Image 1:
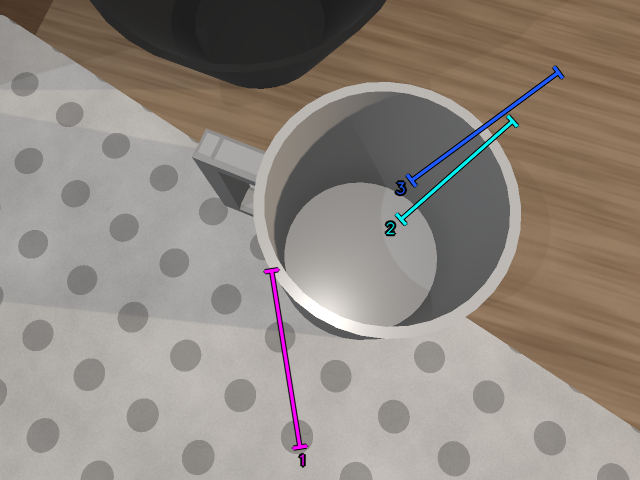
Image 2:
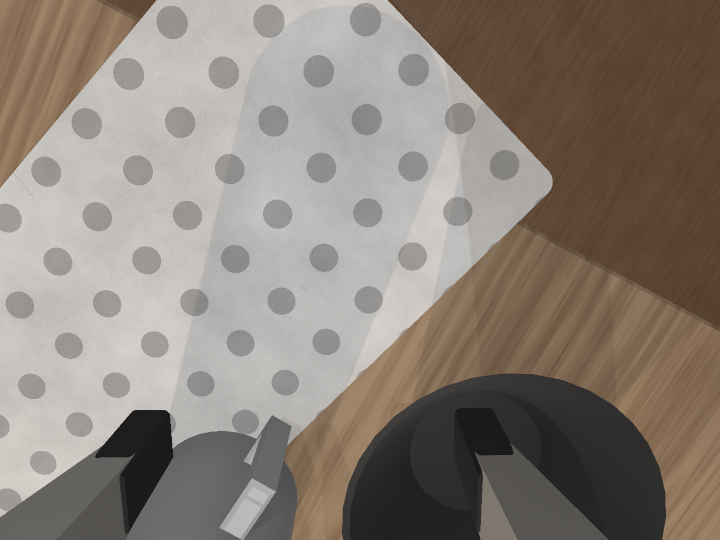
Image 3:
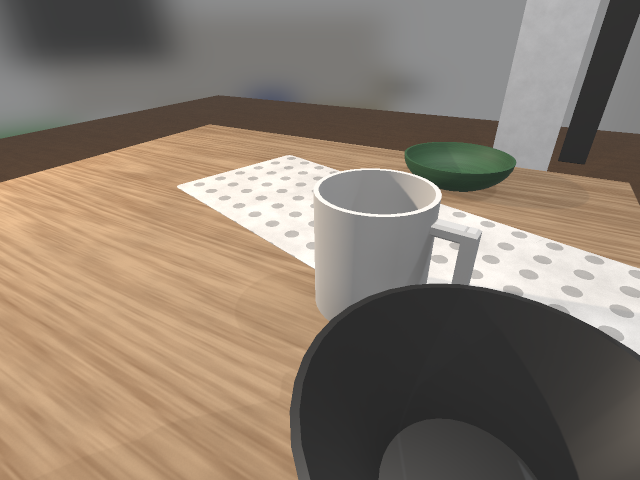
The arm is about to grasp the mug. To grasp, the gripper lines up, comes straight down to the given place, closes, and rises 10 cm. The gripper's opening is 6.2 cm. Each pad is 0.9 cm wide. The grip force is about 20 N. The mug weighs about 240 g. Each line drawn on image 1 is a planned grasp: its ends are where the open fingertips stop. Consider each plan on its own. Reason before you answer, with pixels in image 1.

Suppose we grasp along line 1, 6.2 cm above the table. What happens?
Open fingertips: [271, 270] and [299, 447]
Way in: a finger hits the mug at [258, 241].
Answer: A finger hits the mug on the way in.

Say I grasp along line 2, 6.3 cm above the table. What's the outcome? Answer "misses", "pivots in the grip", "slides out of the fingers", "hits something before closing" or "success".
Open fingertips: [401, 219] and [512, 121]
Way in: clear.
The fingers overlap it by 2.9 cm from their tips.
Width at the pads: 0.4 cm
Once gripped, the pads press on it head-on.
Weight: about 240 g
Center of mass: [355, 234], 4.4 cm horizontally from the middle of where it's gripped
The pads can hold that.
Answer: success
